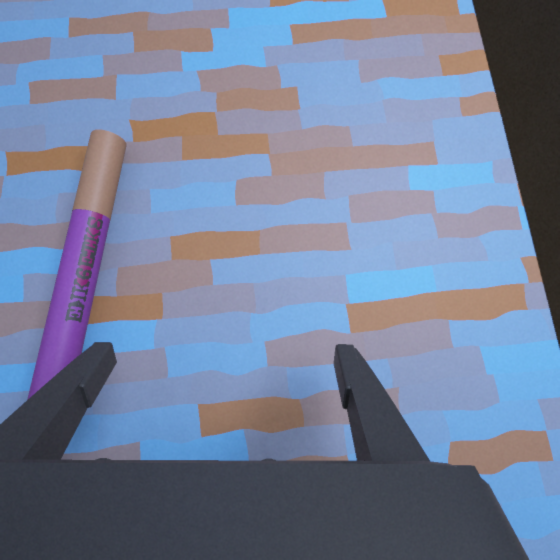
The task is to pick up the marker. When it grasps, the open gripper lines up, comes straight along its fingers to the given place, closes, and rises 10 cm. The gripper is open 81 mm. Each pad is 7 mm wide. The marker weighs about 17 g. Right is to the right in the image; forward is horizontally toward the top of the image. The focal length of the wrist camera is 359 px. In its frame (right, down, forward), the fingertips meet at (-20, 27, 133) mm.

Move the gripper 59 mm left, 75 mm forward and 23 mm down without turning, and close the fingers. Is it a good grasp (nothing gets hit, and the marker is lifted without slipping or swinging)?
Yes

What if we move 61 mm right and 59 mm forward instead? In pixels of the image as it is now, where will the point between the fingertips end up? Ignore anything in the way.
(378, 206)

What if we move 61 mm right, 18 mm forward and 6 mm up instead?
(390, 303)

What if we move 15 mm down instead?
(229, 353)
